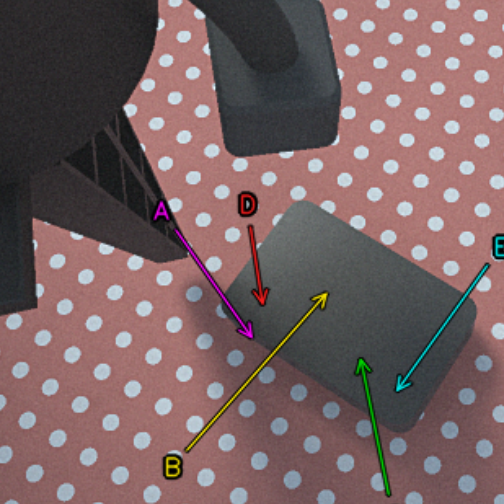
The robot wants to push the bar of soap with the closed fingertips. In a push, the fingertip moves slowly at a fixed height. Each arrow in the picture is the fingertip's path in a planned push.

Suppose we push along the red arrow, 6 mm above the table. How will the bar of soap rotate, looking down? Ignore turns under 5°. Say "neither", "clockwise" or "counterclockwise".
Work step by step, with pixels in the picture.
The push goes from (250, 226) to (262, 303).
In the picture, it goes mostly down.
The center of mass is at (351, 315). Projected to the push's height, it's at (352, 319).
The push's line passes left of the center of mass.
Pushing down, left of the center of mass, turns it counterclockwise.
Answer: counterclockwise
